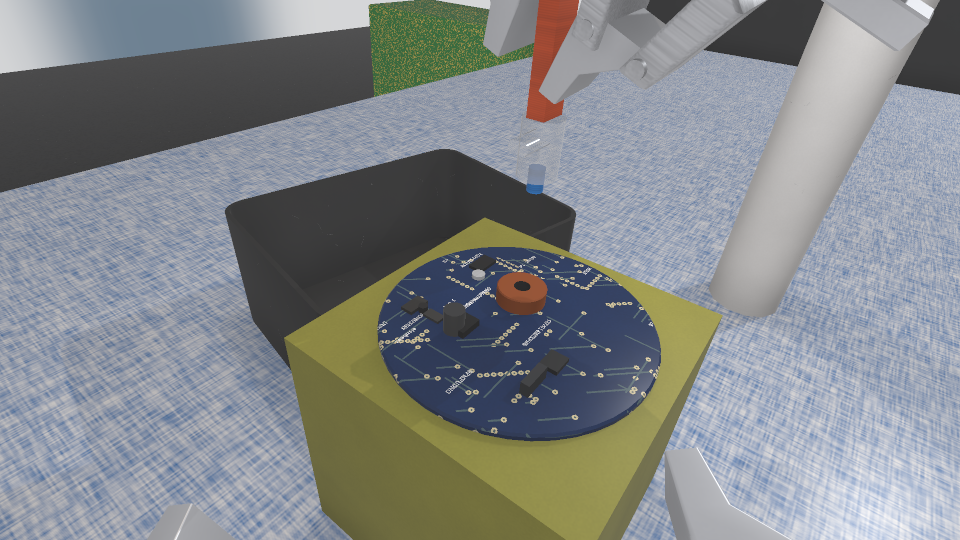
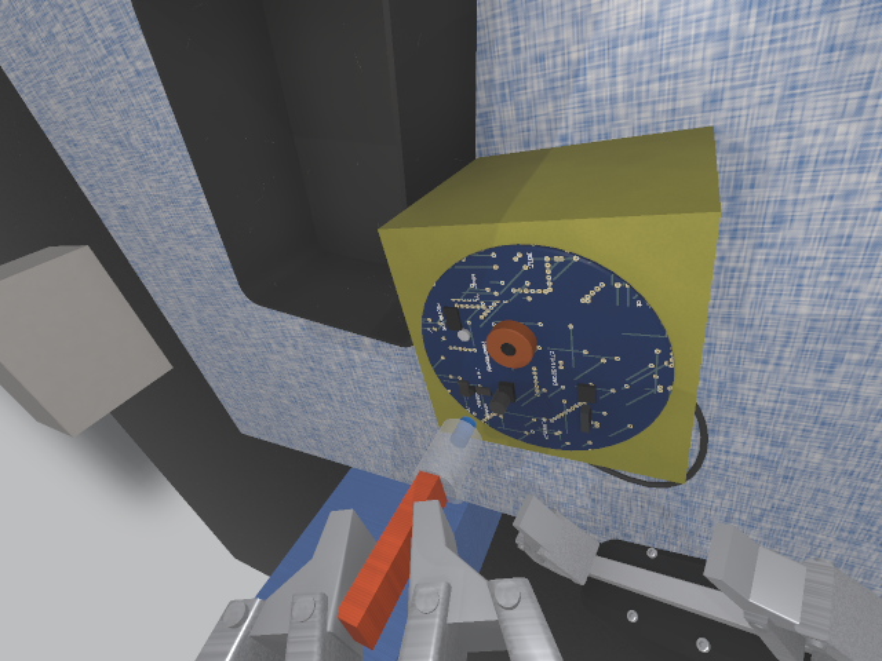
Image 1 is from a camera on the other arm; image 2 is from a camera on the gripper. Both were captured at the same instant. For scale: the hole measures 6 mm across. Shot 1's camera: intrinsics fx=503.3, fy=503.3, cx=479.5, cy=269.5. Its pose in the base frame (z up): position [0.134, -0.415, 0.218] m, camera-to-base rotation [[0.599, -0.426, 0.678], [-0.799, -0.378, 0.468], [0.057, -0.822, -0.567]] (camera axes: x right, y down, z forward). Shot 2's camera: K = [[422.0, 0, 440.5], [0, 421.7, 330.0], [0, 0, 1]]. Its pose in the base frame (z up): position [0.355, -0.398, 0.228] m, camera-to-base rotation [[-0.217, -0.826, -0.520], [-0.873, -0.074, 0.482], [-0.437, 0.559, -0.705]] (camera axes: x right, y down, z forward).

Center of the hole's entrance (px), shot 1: (522, 286)
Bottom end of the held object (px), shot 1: (534, 190)
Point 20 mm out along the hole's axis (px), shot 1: (528, 238)
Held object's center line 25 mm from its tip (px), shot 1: (544, 111)
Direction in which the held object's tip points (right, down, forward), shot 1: [-0.06, 0.82, 0.57]
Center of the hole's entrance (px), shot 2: (508, 349)
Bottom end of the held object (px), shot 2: (468, 422)
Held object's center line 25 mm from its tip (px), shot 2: (431, 489)
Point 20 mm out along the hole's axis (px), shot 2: (489, 384)
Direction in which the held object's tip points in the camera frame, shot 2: [0.43, -0.56, 0.71]
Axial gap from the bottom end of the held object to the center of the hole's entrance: 37.6 mm
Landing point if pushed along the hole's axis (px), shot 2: (508, 349)
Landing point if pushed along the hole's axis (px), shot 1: (522, 286)
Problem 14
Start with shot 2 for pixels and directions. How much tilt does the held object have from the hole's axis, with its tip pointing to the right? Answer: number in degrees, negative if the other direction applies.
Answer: 0
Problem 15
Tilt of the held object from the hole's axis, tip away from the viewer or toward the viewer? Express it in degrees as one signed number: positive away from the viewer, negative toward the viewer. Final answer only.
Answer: 0
